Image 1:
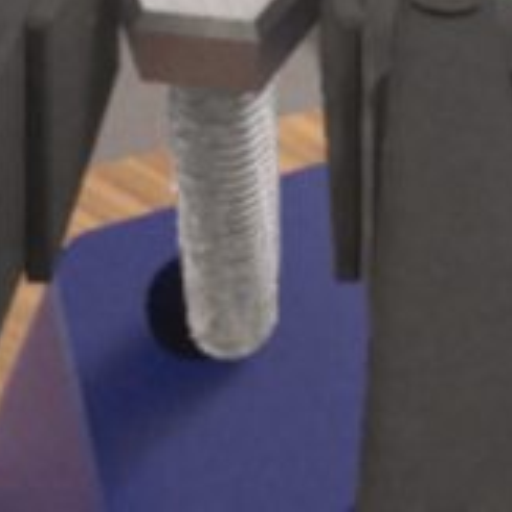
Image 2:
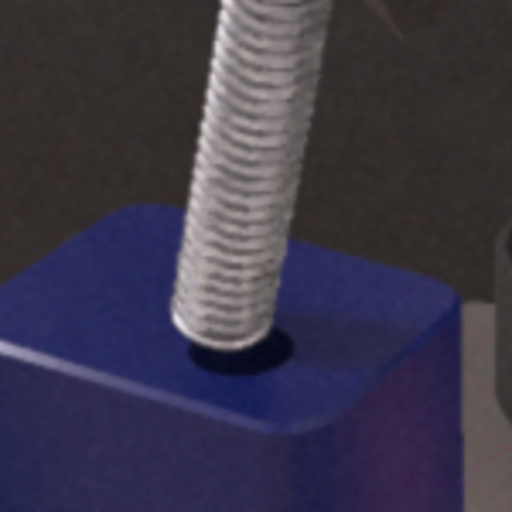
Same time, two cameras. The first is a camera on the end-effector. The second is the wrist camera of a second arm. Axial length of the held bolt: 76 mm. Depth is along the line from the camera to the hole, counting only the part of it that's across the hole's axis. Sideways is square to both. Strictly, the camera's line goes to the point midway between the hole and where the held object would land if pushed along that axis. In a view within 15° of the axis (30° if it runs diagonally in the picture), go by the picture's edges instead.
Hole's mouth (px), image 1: x=191, y=306
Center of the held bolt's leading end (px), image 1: x=233, y=309
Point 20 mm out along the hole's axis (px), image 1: x=234, y=232
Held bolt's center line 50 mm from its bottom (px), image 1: x=222, y=96
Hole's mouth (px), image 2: x=241, y=349
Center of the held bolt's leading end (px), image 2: x=220, y=317
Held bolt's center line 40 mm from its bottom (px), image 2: x=267, y=56
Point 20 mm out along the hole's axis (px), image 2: x=233, y=198
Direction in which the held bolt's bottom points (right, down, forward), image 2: [-0.24, 0.71, 0.66]
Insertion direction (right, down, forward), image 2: [-0.03, 0.87, 0.50]
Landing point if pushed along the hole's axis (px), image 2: x=221, y=330
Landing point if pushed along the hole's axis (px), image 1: x=229, y=315

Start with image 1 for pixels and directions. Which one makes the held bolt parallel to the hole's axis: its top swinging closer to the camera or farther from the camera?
Farther

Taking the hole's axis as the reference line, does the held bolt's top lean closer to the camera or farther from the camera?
Closer

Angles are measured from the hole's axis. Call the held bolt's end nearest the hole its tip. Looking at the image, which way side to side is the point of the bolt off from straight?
Right

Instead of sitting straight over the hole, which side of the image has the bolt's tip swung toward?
Right
